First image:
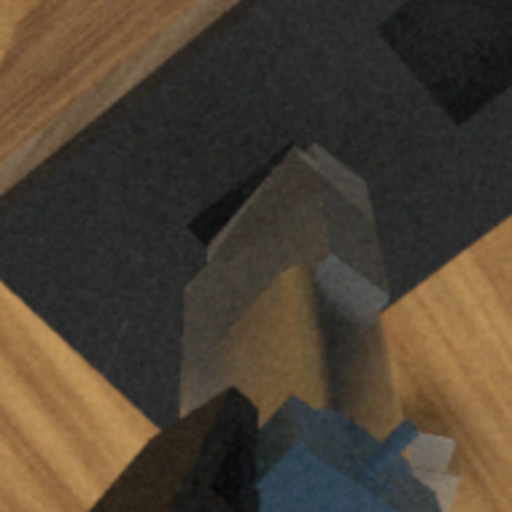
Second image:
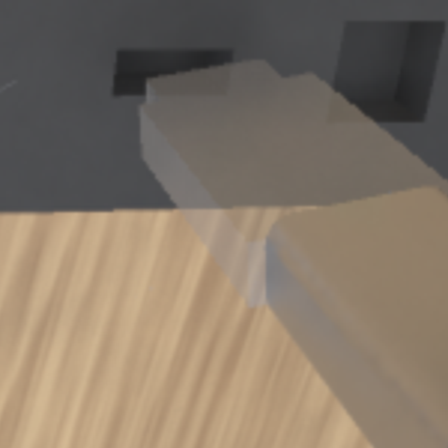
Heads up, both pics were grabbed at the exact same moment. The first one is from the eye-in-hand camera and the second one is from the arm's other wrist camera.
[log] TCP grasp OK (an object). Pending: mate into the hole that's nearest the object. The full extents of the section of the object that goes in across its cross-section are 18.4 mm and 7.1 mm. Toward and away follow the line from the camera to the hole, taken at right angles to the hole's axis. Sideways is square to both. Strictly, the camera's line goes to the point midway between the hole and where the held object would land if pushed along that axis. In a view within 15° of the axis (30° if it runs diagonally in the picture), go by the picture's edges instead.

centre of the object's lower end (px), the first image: [272, 210]
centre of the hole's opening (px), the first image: [257, 203]
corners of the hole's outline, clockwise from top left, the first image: [184, 225], [293, 139], [330, 181], [223, 265]
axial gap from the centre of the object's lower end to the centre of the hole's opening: 6.0 mm
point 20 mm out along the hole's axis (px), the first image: [261, 265]
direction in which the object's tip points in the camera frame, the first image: [-0.14, -0.46, 0.88]
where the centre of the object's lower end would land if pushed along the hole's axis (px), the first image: [271, 193]

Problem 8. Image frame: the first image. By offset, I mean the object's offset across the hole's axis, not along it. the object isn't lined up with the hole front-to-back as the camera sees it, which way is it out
forward, toward the camera

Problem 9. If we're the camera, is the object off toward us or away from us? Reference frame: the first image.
toward us
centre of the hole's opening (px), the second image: [173, 72]
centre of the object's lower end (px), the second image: [203, 89]
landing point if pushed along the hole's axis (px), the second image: [187, 73]
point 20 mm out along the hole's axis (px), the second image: [229, 133]

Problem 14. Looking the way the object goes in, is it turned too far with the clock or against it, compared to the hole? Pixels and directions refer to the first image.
Against it

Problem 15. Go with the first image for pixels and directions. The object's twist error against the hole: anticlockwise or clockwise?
The twist error is anticlockwise.
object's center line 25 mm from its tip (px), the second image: [284, 174]

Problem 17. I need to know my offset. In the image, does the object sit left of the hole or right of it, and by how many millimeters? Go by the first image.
Right of it, 1.9 mm

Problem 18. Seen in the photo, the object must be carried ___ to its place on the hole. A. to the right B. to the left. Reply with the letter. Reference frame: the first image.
B
